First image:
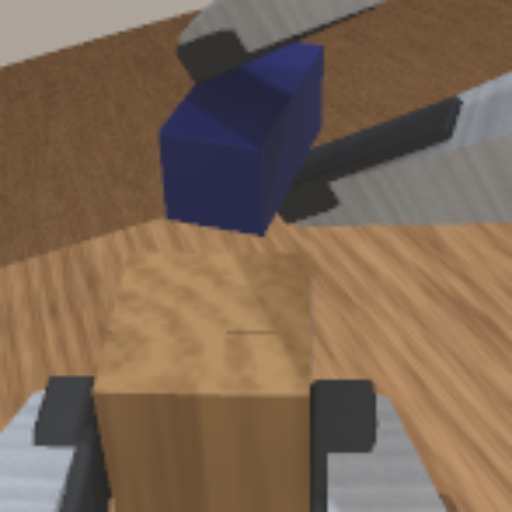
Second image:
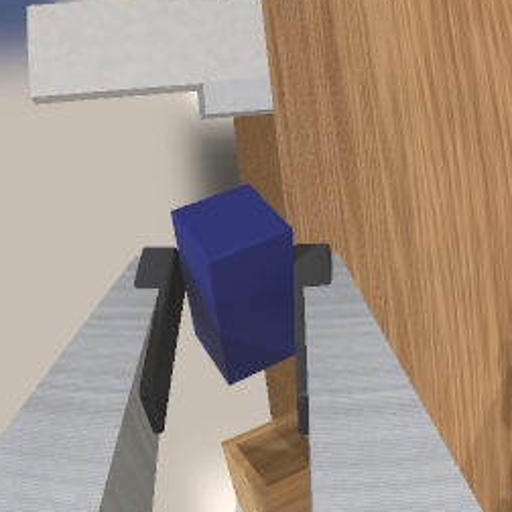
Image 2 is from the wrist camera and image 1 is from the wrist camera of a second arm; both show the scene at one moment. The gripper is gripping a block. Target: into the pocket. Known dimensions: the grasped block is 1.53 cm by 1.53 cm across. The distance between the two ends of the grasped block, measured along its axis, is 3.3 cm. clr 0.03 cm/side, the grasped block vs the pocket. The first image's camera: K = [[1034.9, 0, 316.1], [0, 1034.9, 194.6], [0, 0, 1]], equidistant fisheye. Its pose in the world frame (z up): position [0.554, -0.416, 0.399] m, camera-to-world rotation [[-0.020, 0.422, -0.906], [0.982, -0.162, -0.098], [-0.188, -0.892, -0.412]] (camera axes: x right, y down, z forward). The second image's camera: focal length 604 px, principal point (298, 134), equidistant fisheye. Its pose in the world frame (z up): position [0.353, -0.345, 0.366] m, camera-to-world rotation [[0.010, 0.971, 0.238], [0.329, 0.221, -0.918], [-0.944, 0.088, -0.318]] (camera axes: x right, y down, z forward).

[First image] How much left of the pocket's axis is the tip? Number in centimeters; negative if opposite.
+0.4
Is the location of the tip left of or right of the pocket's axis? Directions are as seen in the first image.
Left
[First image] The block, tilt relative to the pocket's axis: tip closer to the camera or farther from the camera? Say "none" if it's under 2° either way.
Farther
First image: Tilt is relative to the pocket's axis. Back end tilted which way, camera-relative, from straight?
Toward the camera.
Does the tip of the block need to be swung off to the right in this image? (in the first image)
Yes.
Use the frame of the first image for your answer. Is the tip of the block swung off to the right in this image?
No.
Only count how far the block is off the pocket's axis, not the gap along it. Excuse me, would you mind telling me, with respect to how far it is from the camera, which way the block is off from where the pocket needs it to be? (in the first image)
Too near the camera
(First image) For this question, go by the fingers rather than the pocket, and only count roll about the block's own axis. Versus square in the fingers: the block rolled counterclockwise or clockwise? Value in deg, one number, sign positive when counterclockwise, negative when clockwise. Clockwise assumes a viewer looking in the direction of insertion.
+30.7
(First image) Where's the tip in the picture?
(210, 186)
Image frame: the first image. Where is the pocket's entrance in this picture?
(223, 325)
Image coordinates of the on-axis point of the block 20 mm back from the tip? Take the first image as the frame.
(254, 117)
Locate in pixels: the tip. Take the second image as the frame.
(245, 345)
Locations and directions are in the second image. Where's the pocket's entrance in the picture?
(282, 450)
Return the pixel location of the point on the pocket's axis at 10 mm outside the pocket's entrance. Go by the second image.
(276, 419)
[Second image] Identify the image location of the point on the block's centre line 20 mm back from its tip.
(236, 275)
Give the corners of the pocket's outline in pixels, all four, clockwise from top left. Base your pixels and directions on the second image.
(235, 444), (295, 417), (332, 455), (267, 486)
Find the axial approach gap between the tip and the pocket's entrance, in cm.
2.9
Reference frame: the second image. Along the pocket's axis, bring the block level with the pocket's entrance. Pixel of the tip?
(265, 444)
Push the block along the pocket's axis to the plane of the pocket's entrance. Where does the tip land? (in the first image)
(189, 310)
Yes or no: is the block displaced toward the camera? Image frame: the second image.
No
